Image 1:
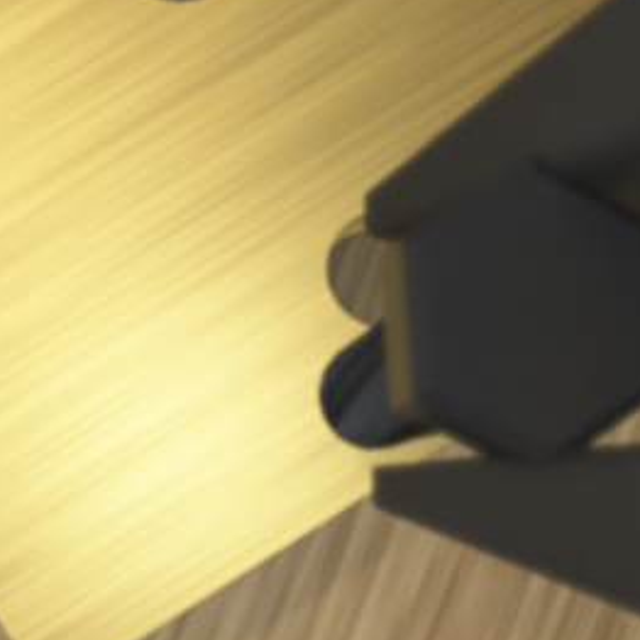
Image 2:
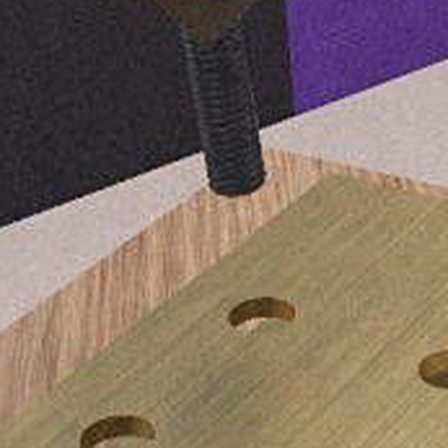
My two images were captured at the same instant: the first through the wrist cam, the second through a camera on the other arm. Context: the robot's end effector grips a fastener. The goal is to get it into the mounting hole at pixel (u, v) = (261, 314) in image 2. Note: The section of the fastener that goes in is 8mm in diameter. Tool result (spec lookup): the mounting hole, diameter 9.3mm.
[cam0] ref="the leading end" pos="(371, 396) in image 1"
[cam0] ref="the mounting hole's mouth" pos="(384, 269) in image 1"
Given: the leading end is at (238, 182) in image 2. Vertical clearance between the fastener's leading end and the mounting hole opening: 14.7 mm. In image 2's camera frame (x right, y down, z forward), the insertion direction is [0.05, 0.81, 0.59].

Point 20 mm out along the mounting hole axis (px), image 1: (413, 243)
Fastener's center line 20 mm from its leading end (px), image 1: (429, 367)
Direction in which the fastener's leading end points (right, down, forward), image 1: [-0.18, 0.00, 0.98]
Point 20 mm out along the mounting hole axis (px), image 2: (247, 180)
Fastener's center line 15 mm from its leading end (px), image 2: (221, 83)
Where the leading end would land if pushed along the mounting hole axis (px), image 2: (248, 277)
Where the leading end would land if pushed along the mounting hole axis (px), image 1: (354, 399)

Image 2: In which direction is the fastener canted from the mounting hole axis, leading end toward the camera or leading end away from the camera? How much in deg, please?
Away, 5°

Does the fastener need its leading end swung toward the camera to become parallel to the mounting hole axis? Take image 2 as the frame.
Yes

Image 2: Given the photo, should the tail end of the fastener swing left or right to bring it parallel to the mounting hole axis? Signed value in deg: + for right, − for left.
+3

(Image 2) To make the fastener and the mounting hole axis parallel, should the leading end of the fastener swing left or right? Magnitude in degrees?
Left, 3°

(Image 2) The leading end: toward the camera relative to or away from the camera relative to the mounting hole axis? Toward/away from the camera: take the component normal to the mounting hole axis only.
Away

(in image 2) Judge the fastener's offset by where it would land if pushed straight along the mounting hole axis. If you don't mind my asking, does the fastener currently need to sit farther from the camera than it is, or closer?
closer

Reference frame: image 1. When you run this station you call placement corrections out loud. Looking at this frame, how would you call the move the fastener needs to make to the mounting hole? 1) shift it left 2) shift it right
2
